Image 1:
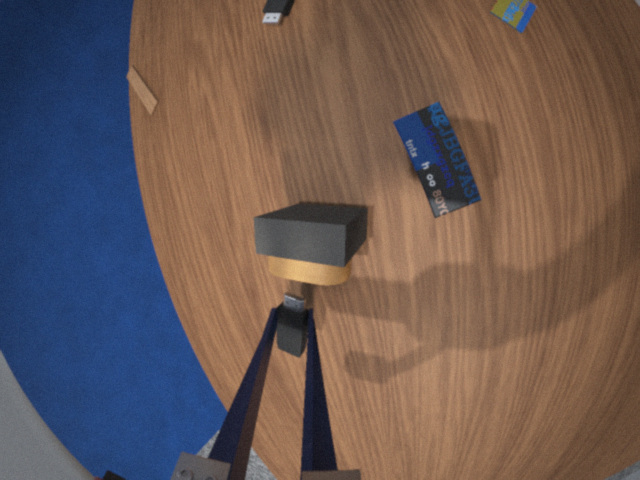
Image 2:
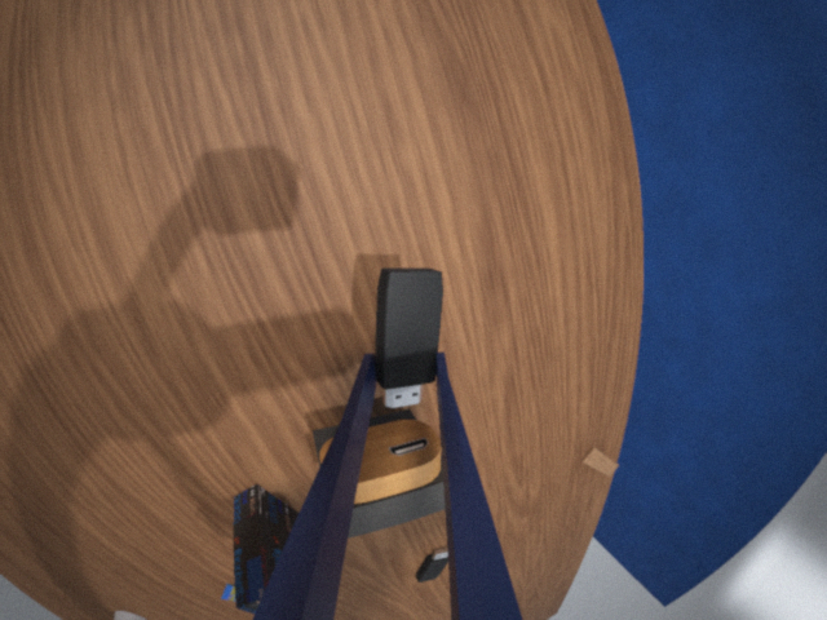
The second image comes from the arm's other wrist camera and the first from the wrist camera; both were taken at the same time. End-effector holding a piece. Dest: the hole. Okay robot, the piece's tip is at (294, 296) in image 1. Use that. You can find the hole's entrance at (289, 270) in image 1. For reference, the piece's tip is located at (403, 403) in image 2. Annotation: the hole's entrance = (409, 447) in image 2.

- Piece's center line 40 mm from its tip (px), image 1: (291, 342)
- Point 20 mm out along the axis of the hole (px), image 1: (291, 300)
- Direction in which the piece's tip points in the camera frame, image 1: [0.10, -0.93, -0.35]
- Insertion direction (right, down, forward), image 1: [0.00, -0.97, -0.25]
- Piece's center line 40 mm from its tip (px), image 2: (410, 292)
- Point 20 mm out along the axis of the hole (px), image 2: (407, 406)
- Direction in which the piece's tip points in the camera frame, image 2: [-0.06, 0.97, 0.22]
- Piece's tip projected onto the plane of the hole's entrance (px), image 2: (406, 441)
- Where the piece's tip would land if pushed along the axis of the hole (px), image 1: (293, 267)
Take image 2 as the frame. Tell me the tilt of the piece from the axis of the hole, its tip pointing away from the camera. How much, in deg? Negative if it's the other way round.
-5
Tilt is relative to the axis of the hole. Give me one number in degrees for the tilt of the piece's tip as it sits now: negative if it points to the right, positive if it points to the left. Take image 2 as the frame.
+6°
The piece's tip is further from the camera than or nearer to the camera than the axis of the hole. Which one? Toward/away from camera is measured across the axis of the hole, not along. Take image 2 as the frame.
Further
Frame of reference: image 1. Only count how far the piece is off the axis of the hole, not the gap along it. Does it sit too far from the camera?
Yes.
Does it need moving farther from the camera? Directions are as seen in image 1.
No.
